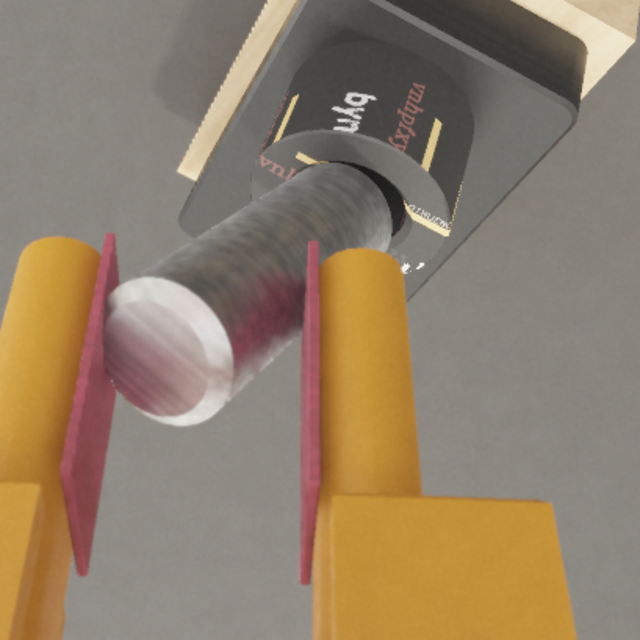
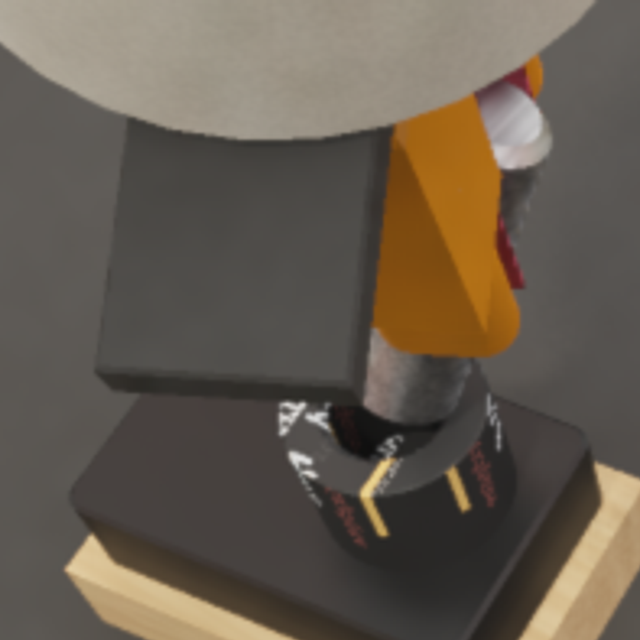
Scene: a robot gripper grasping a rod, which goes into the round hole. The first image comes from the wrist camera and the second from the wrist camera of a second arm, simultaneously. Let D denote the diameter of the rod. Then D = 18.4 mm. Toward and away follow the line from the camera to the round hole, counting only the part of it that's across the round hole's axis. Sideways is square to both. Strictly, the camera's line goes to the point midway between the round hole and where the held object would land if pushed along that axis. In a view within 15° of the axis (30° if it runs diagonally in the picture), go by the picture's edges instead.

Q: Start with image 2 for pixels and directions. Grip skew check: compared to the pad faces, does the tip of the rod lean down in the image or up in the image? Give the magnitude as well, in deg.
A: down, 25 degrees
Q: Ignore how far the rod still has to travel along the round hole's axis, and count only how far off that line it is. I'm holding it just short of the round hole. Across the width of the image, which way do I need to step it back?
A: To the left.
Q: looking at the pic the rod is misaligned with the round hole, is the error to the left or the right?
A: to the right
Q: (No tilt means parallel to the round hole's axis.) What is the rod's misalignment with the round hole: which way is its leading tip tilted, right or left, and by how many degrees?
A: Left, 28 degrees
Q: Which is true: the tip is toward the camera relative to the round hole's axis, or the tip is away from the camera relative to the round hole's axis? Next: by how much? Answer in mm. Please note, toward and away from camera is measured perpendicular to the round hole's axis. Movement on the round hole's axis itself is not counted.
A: toward, 1.6 mm
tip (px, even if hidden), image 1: [341, 216]
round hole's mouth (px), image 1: [347, 209]
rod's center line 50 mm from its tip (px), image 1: [178, 340]
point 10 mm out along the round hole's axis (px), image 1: [331, 254]
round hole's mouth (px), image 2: [384, 406]
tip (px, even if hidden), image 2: [398, 388]
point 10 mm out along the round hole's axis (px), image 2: [367, 367]
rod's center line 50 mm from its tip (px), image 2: [479, 140]
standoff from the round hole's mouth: 4.9 mm
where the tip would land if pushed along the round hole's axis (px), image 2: [406, 406]
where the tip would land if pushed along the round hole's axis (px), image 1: [348, 194]
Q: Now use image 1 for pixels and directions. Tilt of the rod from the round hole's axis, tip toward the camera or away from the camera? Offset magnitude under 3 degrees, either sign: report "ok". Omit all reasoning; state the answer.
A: away
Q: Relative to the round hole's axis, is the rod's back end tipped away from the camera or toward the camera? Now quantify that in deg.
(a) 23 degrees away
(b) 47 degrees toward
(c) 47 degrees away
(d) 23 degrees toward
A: d
